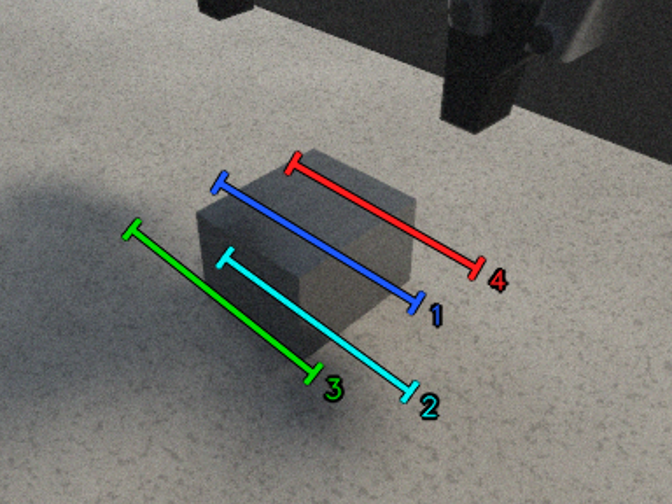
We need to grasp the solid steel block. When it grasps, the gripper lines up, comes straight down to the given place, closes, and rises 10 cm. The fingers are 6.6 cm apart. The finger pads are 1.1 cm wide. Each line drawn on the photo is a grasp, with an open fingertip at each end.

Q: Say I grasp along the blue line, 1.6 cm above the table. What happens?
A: It's held firmly, and lifts cleanly.
